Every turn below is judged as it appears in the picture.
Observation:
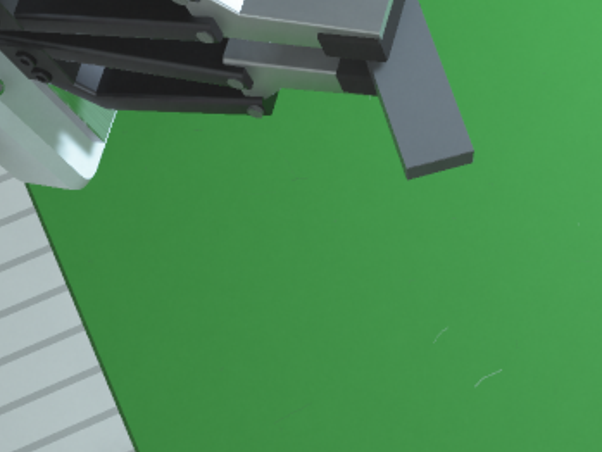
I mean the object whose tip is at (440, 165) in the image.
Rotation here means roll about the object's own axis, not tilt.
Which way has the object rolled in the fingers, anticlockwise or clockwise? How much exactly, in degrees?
12° clockwise

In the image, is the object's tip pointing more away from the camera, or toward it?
Toward
